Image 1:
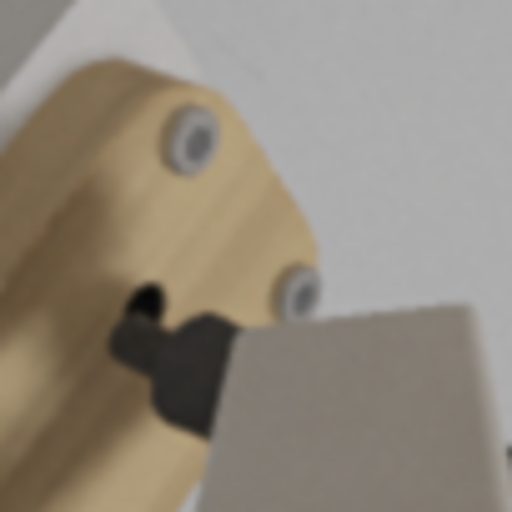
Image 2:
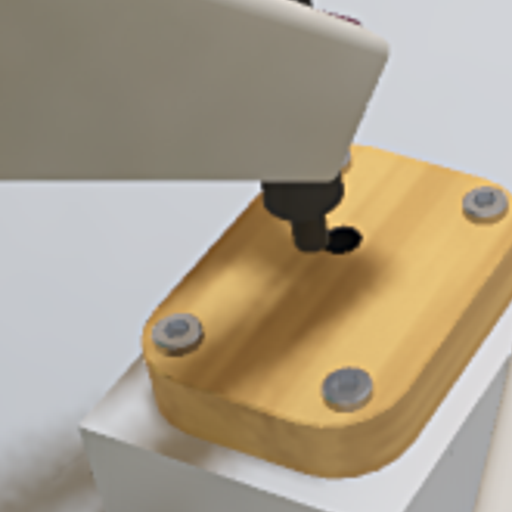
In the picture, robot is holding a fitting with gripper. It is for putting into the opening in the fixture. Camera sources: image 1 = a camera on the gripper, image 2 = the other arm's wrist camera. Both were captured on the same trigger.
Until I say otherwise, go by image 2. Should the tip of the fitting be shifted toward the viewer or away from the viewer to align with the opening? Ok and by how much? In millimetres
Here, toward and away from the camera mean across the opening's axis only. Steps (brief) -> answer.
Image 2: tip at (312, 242), opening at (341, 239)
Image 1: tip at (126, 338), opening at (145, 310)
Let g be the gap along the axis, d the offset away from image 2's camera, and s the offset to the right in image 2
s ≈ -3.4 mm
In image 2 it looks 0.3 mm out along the axis: 0.74 g + 0.67 d + 0.01 s = 0.3
In image 1 it looks 2.5 mm across the axis (down is positive): -0.95 d - 0.32 s = 2.5
Solving: g = 1.8 mm, d = -1.5 mm
=> away, 1.5 mm
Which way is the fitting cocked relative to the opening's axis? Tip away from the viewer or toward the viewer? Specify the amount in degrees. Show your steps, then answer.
If it were straight, the fitting would be seen about 48° from end-on
It's seen about 48° from end-on
Its tail end leans 48 - 48 = 0°
=> 0 degrees
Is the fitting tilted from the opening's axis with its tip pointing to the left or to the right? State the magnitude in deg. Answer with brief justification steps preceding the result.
Tip at (312, 242)
10 mm back along its center line: (300, 177)
If it were straight, that would be at (300, 177)
The difference has a component of 0.0 px to the left
At about 9.04 px/mm, that's 0.0 / 9.04 = 0.0 mm
Its tail end leans asin(0.0 / 10) = 0° that way
=> 0 degrees
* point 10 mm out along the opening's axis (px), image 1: (237, 352)
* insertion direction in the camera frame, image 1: [-0.77, -0.32, 0.55]
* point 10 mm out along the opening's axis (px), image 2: (331, 175)
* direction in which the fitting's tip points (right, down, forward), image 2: [-0.01, 0.76, 0.65]
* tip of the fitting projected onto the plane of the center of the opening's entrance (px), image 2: (314, 253)
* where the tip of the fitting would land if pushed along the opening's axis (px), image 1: (110, 330)
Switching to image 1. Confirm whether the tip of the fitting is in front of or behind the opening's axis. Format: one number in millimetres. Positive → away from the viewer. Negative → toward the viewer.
-2.7
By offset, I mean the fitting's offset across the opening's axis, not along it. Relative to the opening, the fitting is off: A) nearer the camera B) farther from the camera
A
